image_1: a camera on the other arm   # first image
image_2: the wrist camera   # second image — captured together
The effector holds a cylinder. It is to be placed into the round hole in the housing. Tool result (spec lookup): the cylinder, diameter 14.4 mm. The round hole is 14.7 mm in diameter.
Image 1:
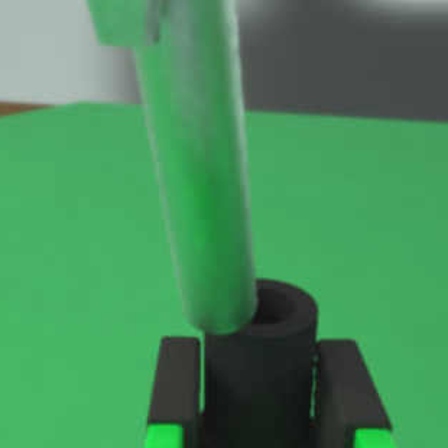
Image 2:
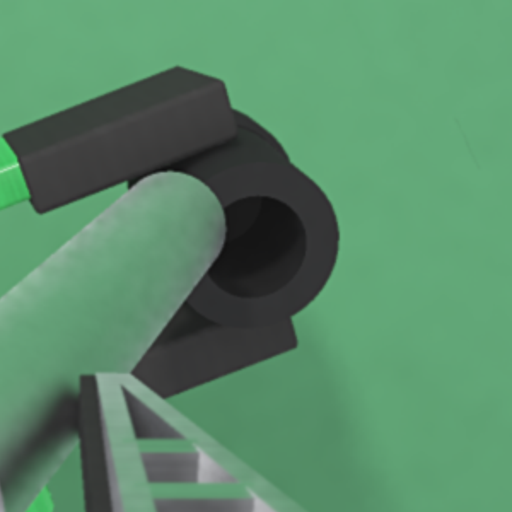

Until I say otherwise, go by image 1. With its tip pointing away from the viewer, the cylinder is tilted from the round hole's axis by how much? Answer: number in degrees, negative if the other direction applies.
22
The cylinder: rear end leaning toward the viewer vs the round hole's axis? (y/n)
yes
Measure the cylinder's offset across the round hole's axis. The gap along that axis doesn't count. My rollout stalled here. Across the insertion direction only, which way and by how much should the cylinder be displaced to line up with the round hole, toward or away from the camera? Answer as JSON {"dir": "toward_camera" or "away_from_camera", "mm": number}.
{"dir": "away_from_camera", "mm": 10.0}
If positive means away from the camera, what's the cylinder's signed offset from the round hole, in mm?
-10.0 mm
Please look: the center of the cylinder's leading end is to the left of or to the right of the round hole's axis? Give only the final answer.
left
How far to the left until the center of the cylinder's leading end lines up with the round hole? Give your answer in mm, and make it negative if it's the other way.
-8.2
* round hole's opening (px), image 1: (261, 305)
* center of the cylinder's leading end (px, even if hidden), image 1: (220, 309)
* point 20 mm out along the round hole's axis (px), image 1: (264, 217)
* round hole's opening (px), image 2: (254, 247)
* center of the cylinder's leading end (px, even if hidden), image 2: (175, 222)
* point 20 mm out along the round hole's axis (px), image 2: (288, 292)
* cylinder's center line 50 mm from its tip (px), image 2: (40, 364)
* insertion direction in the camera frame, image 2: [-0.04, -0.39, 0.92]
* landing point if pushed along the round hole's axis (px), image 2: (170, 213)
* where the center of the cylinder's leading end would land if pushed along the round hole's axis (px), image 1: (220, 329)
